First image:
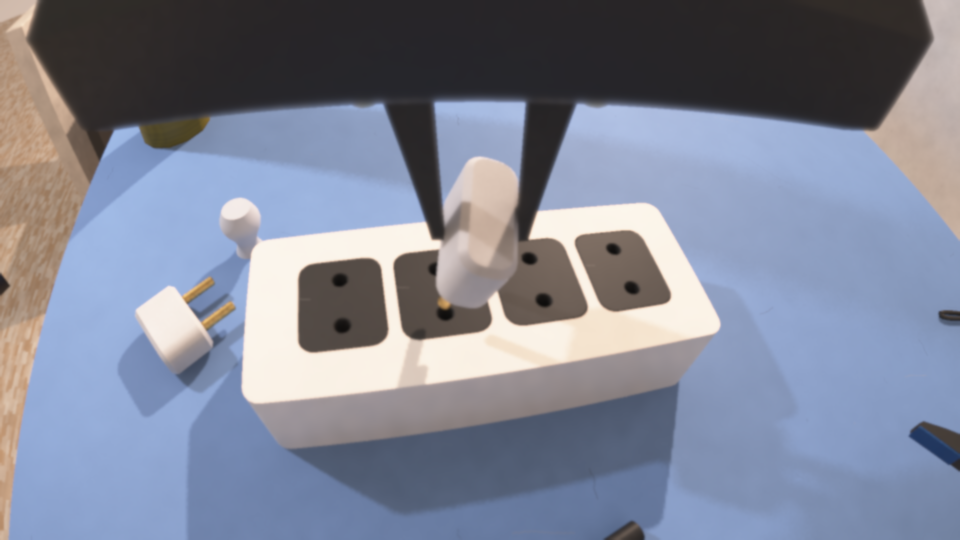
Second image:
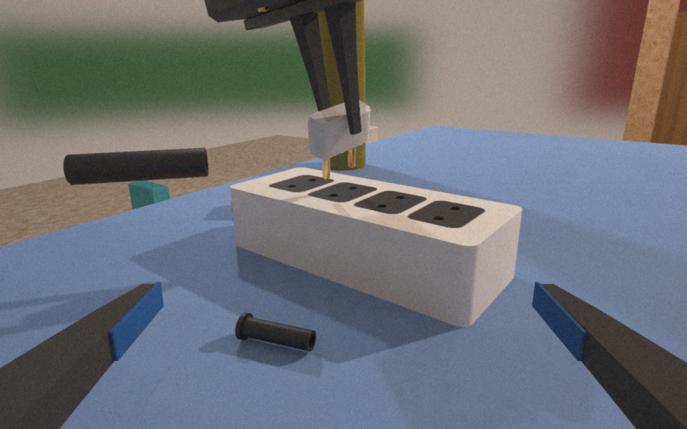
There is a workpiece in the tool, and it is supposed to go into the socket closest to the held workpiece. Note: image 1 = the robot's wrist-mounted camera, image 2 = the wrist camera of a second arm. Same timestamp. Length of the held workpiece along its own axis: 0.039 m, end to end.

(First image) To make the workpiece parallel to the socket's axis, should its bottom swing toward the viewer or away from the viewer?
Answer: Toward
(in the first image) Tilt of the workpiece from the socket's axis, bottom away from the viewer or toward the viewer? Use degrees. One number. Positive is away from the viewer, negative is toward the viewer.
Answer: 13
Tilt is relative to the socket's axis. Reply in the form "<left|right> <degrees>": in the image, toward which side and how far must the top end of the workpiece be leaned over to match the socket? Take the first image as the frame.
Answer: left 16
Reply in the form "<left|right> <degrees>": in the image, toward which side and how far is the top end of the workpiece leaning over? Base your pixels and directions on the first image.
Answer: right 16
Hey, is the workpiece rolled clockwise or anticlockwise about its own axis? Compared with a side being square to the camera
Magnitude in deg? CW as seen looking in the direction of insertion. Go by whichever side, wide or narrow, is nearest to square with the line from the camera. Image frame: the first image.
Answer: Anticlockwise, 27°
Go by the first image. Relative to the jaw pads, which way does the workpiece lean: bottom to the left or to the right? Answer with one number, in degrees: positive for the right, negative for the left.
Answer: -21
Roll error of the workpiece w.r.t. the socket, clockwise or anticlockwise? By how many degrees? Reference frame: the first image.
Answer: Clockwise, 12°
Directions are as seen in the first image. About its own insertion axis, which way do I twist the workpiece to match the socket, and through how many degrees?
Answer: Counterclockwise, through 12 degrees.
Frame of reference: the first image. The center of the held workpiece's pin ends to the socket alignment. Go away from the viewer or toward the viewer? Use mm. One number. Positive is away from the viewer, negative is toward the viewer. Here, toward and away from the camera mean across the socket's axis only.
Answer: 4
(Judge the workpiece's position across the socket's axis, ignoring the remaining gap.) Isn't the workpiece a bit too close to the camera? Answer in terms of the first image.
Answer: Yes
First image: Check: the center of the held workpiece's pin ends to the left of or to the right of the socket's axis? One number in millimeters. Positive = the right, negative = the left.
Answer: 2
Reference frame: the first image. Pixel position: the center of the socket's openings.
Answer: [440, 290]
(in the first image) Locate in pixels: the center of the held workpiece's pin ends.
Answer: [446, 275]
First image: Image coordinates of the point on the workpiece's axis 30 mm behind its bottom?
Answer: [480, 227]
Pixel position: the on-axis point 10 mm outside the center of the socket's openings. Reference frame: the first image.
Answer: [441, 271]
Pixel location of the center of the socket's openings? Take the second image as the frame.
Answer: [343, 191]
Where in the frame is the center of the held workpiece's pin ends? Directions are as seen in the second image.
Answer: [339, 171]
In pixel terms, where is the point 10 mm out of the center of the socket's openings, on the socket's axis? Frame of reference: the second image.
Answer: [342, 175]
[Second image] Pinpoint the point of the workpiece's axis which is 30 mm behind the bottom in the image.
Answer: [339, 125]
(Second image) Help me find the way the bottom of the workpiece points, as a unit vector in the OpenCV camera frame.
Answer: [-0.02, 0.77, 0.64]
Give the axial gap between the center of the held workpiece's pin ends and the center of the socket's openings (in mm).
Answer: 13 mm
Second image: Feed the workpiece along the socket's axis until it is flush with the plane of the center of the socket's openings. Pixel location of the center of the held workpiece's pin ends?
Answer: [339, 193]
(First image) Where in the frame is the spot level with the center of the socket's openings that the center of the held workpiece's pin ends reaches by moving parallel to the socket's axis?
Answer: [445, 300]
